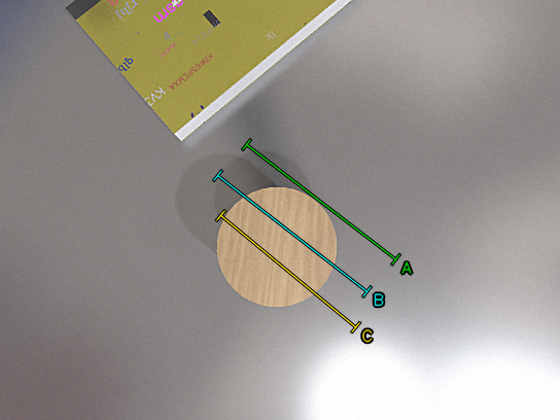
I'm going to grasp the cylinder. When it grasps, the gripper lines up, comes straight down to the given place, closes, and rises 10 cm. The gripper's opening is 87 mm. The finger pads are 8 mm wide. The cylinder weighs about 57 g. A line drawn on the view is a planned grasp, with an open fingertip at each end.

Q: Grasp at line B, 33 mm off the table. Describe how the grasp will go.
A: It's held firmly, and lifts cleanly.
